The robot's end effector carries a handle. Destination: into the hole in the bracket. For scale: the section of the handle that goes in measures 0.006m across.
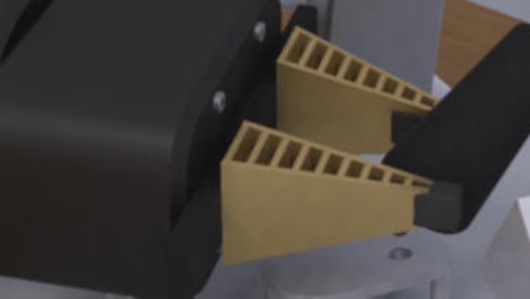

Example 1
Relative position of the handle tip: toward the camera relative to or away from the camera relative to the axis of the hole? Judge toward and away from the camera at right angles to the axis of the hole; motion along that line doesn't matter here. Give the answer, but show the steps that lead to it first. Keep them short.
Bottom at [396, 228], hole at [399, 253]
Gap along the axis ≈ 11.8 mm
Pushed straight in, it lands at [396, 270]
Its miss has a component of 16.6 px toward the camera
Scale that way ≈ 1.72 px/mm
Offset = 16.6 / 1.72 = 9.7 mm
=> Toward
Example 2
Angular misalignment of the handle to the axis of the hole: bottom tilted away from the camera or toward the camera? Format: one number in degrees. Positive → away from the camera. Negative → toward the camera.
19
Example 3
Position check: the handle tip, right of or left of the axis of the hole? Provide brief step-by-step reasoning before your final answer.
Bottom at [396, 228], hole at [399, 253]
Gap along the axis ≈ 11.8 mm
Pushed straight in, it lands at [396, 270]
Its miss has a component of 2.4 px left
Scale that way ≈ 3.83 px/mm
Offset = 2.4 / 3.83 = 0.6 mm
=> Left
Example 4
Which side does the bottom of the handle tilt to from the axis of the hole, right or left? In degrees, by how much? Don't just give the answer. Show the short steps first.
Bottom at [396, 228]
50 mm back along its center line: [502, 99]
If it were straight, that would be at [392, 44]
The difference has a component of 107.1 px right
At about 4.05 px/mm, that's 107.1 / 4.05 = 26.4 mm
Its rear end leans asin(26.4 / 50) = 32° that way, so its bottom points left
=> Left, 32 deg
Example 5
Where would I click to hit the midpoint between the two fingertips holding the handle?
[472, 170]
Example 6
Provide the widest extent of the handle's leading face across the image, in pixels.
23 px
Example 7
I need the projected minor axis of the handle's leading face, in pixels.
13 px
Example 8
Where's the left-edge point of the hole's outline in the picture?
[386, 254]
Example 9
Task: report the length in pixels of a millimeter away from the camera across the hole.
1.7
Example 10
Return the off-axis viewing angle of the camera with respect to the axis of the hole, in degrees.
64 deg
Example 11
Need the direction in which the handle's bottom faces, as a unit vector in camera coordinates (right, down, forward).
[-0.54, 0.71, 0.45]
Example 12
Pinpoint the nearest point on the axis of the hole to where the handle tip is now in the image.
[398, 212]
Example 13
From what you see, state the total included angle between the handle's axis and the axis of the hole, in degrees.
37 deg
